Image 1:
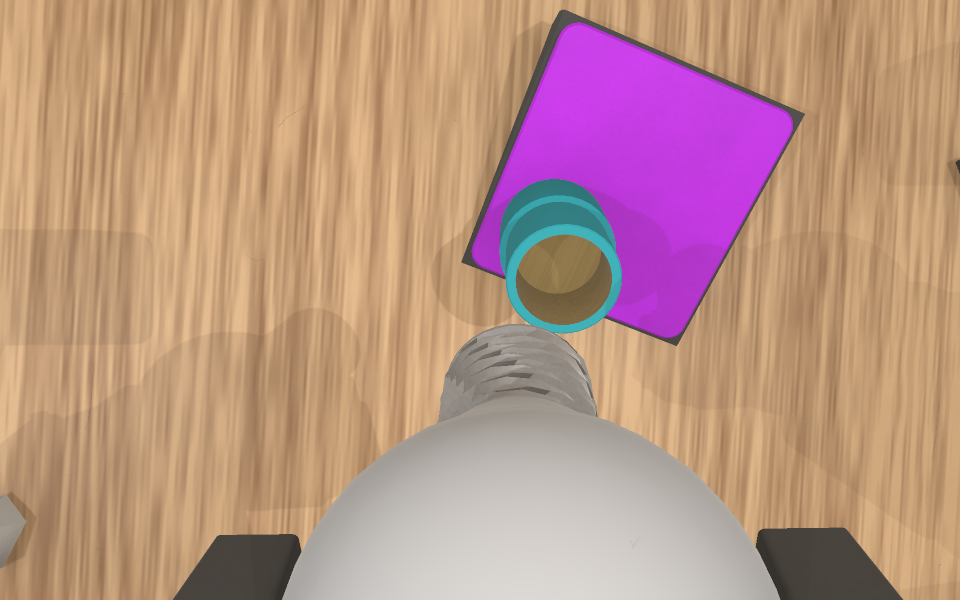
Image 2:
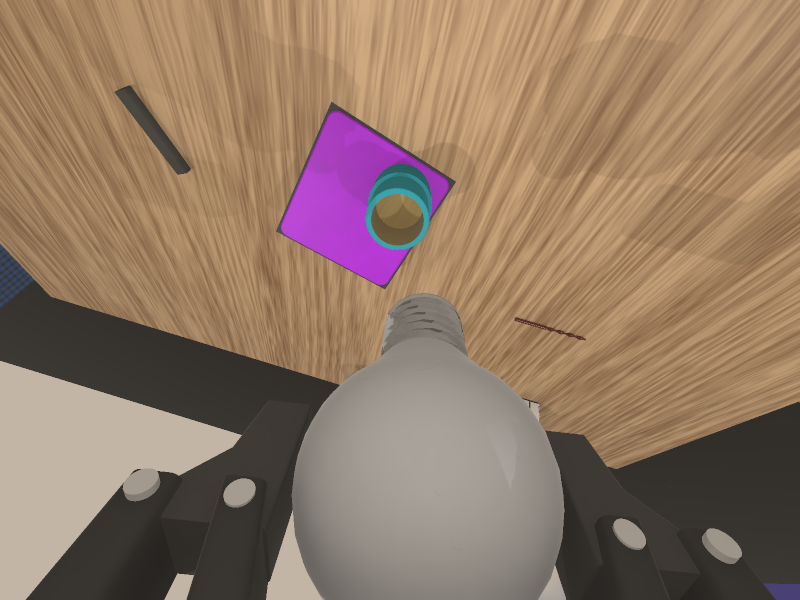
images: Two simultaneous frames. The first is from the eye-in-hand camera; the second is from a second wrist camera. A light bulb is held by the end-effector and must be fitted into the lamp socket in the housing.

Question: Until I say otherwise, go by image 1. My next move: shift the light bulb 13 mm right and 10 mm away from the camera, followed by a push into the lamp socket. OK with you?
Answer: Yes. It's already straight, so go ahead.
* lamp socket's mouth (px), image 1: (563, 280)
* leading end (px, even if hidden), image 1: (516, 386)
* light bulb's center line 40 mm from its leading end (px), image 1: (523, 544)
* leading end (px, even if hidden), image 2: (423, 324)
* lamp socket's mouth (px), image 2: (397, 220)
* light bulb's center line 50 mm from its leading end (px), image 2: (424, 450)
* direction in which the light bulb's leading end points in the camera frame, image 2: [0.05, -0.49, 0.87]
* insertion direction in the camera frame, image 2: [0.05, -0.51, 0.86]
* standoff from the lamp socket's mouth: 78 mm
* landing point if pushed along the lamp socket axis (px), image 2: (422, 239)
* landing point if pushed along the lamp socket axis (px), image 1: (513, 253)
